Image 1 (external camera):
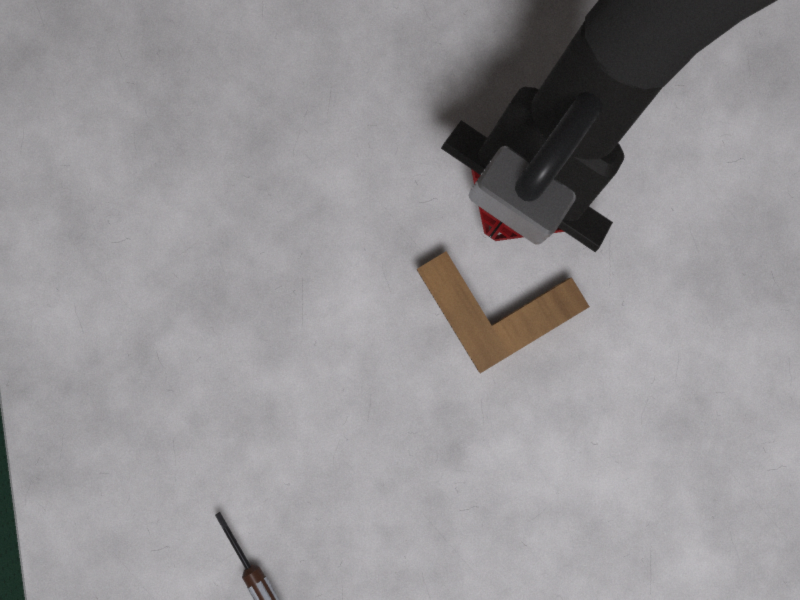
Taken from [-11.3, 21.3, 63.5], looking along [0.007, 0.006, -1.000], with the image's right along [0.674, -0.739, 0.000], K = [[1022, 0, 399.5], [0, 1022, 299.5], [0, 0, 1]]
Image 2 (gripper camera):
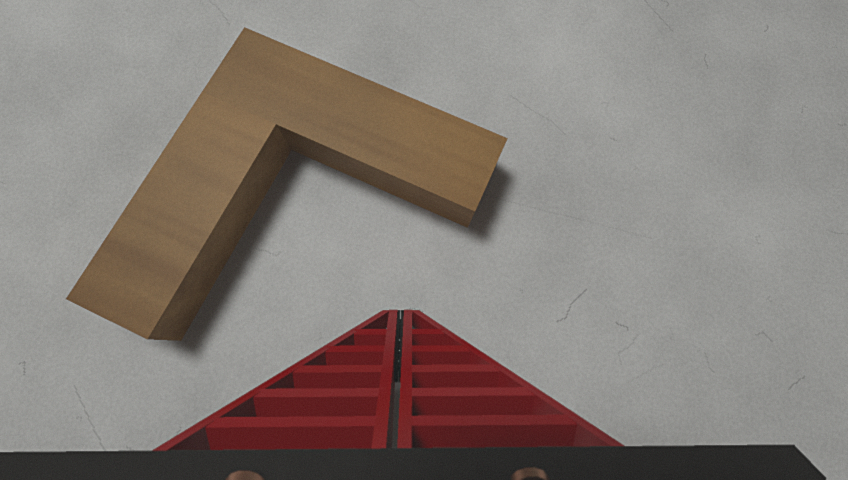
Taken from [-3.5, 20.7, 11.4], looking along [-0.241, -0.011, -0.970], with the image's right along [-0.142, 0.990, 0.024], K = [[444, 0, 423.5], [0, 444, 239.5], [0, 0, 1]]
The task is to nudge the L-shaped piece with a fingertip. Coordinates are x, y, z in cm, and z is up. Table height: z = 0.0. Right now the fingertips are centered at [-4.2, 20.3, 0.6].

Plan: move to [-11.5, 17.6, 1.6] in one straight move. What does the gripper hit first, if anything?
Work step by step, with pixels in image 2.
Path of the gripper's tip: [400, 316] to [341, 18]
Height above the table: 0.6 cm to 1.6 cm
After 3.3 cm, a finger hits the L-shaped piece at [392, 179].
Answer: The L-shaped piece
